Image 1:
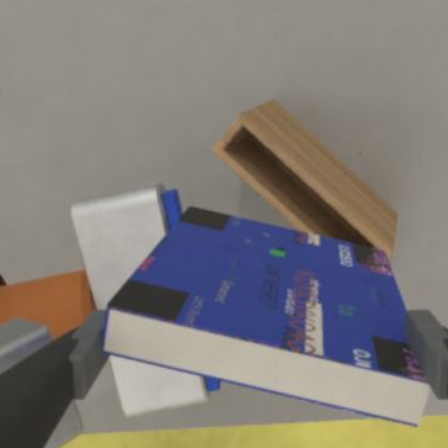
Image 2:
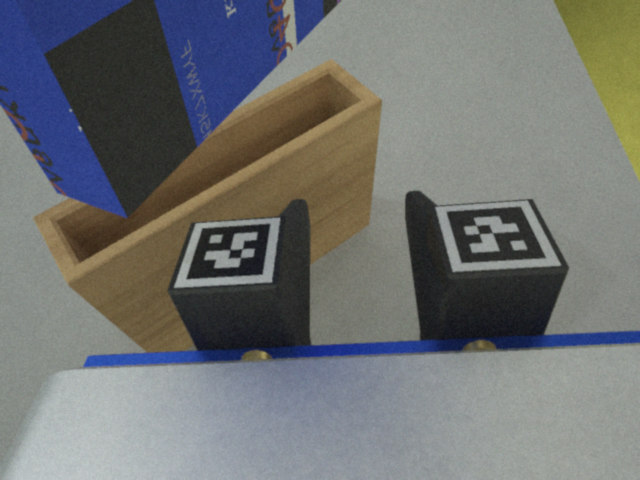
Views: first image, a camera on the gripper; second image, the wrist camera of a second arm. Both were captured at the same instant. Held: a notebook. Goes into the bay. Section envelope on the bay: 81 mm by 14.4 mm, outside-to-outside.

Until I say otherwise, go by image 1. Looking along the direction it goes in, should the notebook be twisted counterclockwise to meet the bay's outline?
No.

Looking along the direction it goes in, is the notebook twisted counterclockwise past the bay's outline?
Yes.

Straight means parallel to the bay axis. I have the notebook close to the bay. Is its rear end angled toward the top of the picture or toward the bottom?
Top

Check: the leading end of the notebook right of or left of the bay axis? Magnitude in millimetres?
Left, 1.8 mm

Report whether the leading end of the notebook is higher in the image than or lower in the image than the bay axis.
Lower

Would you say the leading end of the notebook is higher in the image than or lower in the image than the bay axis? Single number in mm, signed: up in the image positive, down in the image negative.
-10.7

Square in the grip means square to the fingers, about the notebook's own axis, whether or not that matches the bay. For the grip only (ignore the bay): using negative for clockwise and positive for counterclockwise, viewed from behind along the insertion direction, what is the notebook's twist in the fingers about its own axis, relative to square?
-12°

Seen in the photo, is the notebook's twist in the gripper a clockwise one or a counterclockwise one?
It's a clockwise twist.

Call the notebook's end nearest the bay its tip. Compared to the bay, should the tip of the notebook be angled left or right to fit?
Right.
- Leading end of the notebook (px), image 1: (283, 243)
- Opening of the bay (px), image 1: (300, 200)
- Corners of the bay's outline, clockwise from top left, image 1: (242, 125), (380, 252), (357, 273), (222, 150)
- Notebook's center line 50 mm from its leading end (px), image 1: (275, 288)
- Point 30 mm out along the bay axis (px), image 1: (286, 219)
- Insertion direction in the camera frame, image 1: [0.24, -0.30, 0.92]
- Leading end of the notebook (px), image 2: (236, 72)
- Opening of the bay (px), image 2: (219, 153)
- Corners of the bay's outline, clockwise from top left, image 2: (54, 218), (328, 70), (361, 97), (77, 261)
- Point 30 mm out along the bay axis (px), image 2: (185, 49)
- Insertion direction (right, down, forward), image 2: [0.03, 0.51, 0.86]
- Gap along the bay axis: 27.5 mm
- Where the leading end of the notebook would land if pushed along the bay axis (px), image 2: (257, 165)
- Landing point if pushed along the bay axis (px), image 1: (296, 223)
